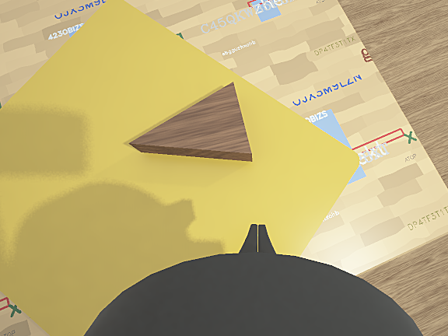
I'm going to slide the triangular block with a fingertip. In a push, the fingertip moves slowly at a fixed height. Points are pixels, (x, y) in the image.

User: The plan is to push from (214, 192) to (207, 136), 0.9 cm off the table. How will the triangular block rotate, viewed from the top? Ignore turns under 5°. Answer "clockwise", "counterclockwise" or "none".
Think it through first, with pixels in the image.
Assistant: In the image, it goes mostly up.
The center of mass is at (207, 130).
The push's line passes through the center of mass.
Pushing up, through the center of mass, slides it with almost no turn.
Answer: none
